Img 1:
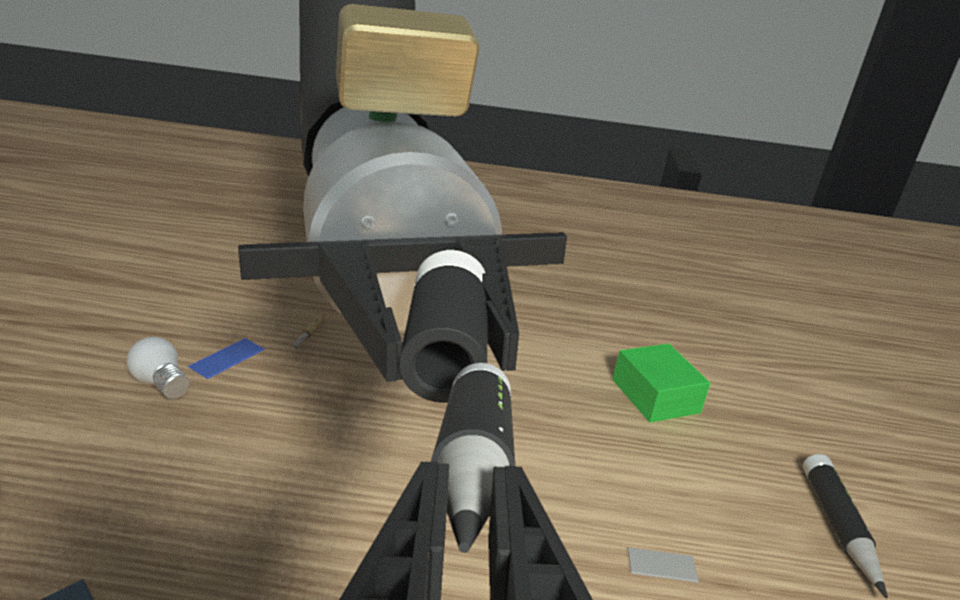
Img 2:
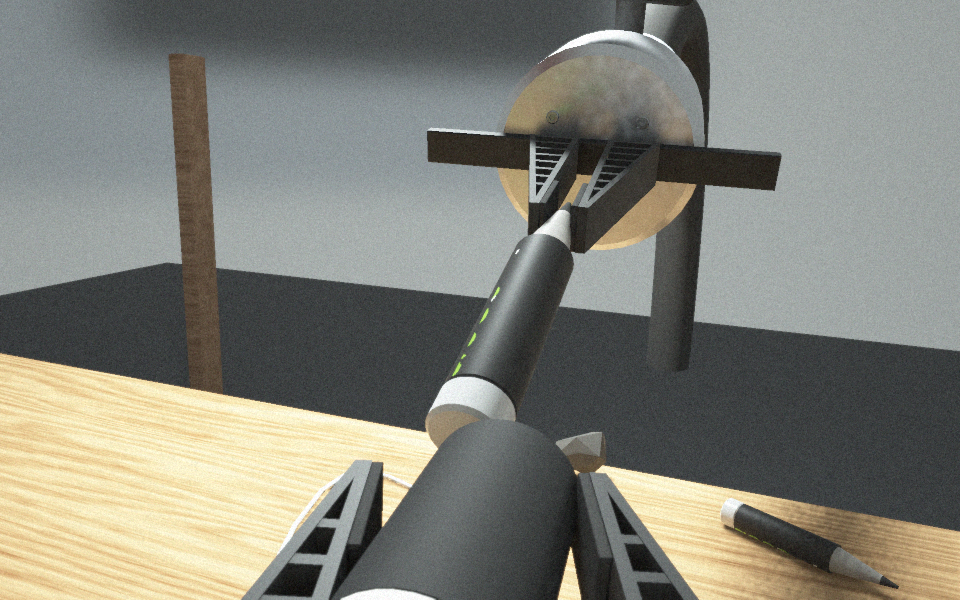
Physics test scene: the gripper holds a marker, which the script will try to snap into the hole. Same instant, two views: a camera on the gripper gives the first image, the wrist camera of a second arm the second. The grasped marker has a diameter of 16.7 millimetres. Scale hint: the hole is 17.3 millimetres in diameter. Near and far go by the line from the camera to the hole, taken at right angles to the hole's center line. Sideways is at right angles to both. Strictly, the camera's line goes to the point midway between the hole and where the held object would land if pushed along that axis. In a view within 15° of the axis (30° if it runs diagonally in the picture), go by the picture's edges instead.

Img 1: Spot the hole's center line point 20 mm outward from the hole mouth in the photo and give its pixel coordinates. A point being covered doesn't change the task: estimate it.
(439, 405)
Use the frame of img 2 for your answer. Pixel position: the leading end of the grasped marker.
(462, 438)
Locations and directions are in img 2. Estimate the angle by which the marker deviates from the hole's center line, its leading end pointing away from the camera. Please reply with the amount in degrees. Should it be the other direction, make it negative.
+20
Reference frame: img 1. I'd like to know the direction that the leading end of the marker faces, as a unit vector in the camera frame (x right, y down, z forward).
[0.03, -0.10, 0.99]
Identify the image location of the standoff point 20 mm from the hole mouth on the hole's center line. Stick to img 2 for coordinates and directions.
(526, 439)
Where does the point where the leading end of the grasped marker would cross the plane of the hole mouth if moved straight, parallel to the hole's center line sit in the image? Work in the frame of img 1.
(481, 365)
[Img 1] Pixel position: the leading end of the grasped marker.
(481, 391)
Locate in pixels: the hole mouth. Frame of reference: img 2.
(503, 489)
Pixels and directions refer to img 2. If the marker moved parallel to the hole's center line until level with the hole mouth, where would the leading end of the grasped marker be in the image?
(441, 470)
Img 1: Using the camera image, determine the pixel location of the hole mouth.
(443, 367)
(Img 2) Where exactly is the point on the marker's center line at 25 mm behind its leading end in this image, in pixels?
(499, 358)
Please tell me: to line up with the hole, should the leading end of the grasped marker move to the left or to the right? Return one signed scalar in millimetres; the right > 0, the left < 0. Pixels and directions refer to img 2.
+11.2
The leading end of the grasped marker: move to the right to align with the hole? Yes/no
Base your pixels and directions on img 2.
Yes
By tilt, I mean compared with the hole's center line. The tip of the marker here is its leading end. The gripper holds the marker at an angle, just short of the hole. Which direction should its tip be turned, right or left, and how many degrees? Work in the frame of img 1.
Left, 2 degrees
